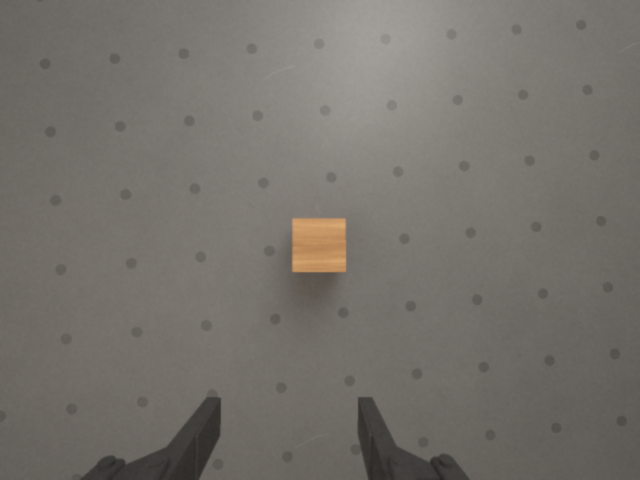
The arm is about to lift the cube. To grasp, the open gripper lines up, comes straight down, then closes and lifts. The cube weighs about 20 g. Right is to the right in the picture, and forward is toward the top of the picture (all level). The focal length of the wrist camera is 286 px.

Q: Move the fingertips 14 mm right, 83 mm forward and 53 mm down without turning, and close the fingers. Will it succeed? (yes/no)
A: yes
